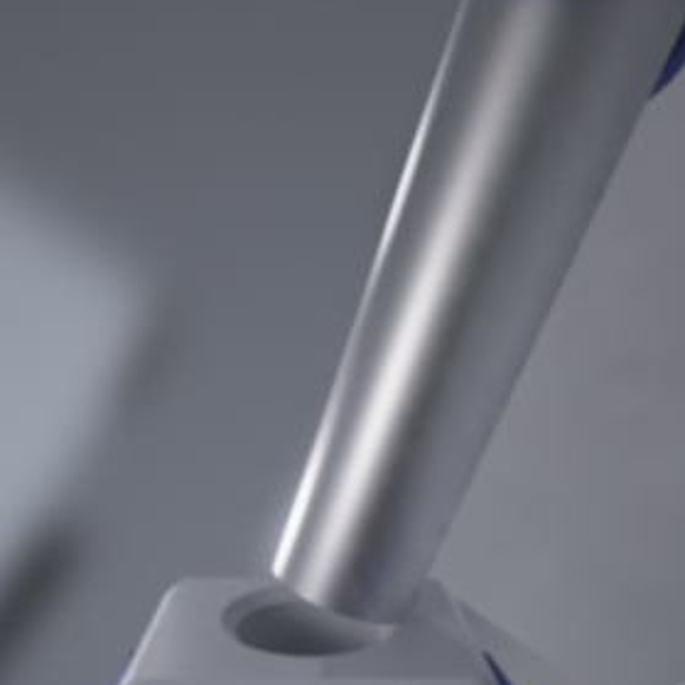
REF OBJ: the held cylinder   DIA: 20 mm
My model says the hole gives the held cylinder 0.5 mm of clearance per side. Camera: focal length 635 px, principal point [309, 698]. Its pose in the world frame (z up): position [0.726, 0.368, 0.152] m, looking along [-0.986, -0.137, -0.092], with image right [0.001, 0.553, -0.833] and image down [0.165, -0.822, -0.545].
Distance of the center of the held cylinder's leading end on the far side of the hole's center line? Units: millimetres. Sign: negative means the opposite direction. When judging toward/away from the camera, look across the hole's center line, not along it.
1.1
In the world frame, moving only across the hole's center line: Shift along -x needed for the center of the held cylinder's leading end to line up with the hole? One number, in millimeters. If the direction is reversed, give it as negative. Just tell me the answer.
-0.9
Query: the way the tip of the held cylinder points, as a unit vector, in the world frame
[-0.33, -0.92, -0.21]
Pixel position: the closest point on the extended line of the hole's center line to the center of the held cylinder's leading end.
[309, 591]
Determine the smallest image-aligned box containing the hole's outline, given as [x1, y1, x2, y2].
[234, 588, 383, 649]
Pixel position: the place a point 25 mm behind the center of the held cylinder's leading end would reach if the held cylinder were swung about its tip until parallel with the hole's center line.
[347, 389]
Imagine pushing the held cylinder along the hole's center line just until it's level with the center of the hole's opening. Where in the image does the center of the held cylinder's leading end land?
[341, 612]
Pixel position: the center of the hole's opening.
[309, 615]
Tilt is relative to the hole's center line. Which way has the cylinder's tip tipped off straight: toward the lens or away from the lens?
Toward the lens, by 1.8°.
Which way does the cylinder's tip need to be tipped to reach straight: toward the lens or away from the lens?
Away from the lens, by 1.8°.
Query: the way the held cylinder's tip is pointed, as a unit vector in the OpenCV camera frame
[-0.33, 0.81, 0.47]
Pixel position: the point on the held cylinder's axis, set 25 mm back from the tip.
[415, 402]
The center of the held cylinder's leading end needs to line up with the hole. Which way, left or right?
Left
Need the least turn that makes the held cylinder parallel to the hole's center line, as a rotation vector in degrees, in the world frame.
[18, -5, -5]
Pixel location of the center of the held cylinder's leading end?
[341, 588]
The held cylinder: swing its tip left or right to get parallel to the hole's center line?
Right
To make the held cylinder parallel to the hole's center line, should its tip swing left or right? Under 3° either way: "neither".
Right
